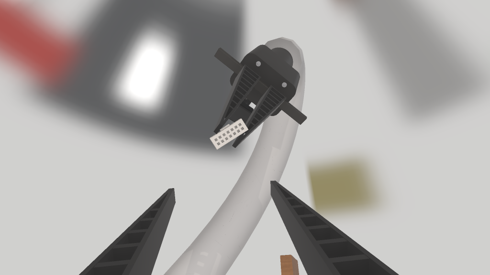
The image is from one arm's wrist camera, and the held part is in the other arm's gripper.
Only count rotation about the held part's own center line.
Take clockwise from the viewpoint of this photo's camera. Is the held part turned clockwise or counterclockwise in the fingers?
clockwise

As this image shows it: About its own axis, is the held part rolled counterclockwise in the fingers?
no
